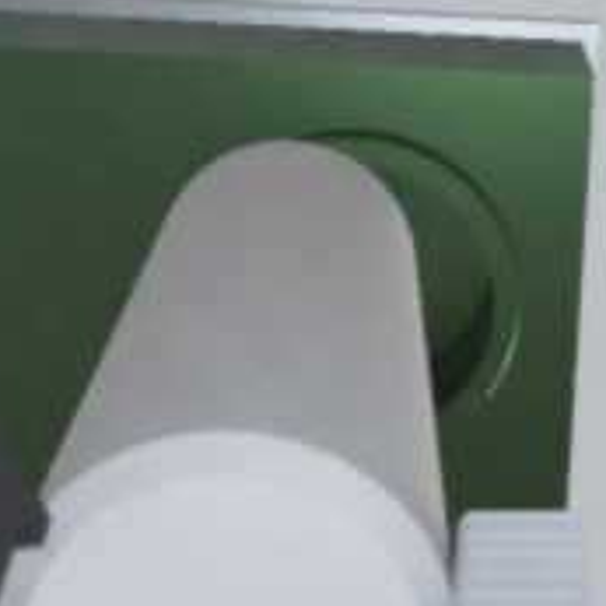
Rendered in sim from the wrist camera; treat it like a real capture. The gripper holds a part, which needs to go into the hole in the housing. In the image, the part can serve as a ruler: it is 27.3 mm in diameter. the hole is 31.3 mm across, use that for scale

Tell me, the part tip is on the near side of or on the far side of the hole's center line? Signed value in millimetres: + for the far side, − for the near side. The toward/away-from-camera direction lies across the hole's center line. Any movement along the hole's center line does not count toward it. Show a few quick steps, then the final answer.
Leading end at (287, 262), hole at (351, 304)
Gap along the axis ≈ 0.9 mm
Pushed straight in, it lands at (288, 261)
Its miss has a component of 23.8 px to the near side
Scale that way ≈ 8.89 px/mm
Offset = 23.8 / 8.89 = 2.7 mm
Final answer: -2.7
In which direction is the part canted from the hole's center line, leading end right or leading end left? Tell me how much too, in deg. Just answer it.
3 degrees left
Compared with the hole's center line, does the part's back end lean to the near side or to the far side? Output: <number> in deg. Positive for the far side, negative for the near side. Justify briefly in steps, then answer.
Leading end at (287, 262)
50 mm back along its center line: (267, 395)
If it were straight, that would be at (233, 409)
The difference has a component of 22.2 px to the near side
At about 11.32 px/mm, that's 22.2 / 11.32 = 2.0 mm
Its back end leans asin(2.0 / 50) = 2° that way, so its leading end points to the far side
Final answer: -2
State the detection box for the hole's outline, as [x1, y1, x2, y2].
[208, 163, 493, 439]
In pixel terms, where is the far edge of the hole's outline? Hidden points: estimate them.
(312, 433)
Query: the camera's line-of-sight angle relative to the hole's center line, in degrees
16
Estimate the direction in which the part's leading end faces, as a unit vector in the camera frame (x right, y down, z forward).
[-0.08, -0.24, 0.97]
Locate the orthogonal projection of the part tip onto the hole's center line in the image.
(350, 306)
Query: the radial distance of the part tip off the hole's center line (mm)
8.2
